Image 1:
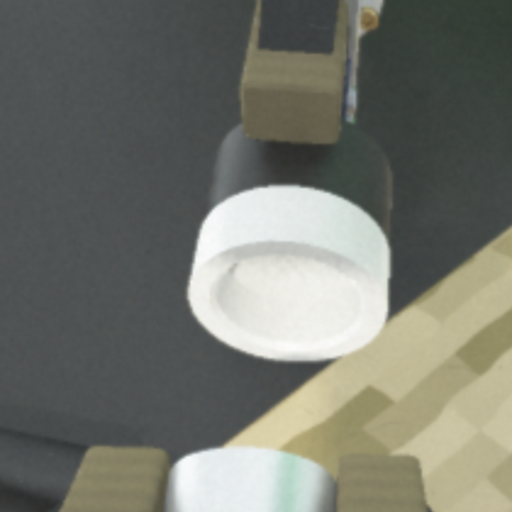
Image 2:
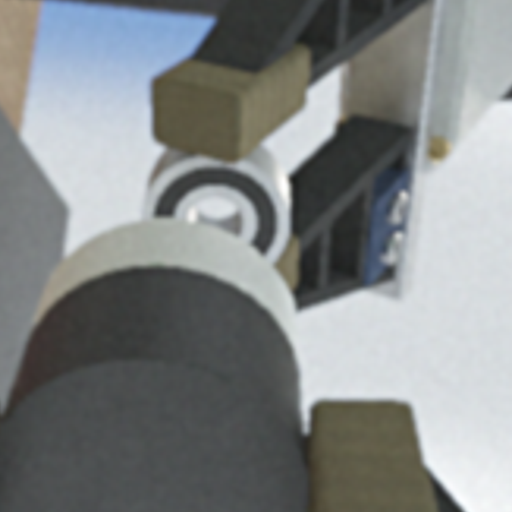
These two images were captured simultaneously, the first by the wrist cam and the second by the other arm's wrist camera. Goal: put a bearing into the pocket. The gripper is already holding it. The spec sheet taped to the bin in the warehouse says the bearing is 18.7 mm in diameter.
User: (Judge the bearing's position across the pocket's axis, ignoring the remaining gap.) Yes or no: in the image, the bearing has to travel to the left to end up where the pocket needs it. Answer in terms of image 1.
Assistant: No

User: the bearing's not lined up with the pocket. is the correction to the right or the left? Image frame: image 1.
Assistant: to the right

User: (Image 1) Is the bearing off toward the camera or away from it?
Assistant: toward

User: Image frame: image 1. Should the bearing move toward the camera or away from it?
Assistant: away
